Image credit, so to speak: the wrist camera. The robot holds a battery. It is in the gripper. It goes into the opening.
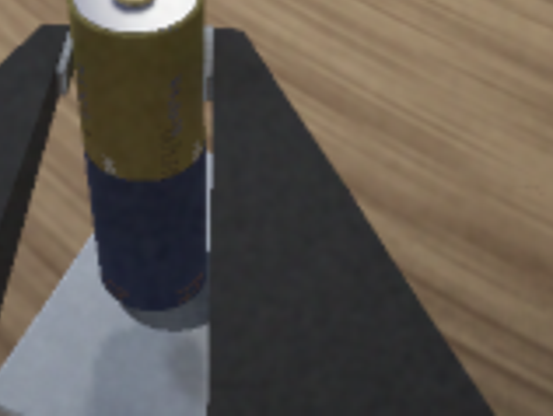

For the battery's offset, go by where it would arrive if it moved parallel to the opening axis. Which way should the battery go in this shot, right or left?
It should go right.

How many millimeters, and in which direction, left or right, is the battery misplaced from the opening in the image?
3.4 mm, left

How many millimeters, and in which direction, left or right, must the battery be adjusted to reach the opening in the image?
3.4 mm, right

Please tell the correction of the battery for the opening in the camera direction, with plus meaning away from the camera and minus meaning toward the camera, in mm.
+3.5 mm

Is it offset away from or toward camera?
Toward
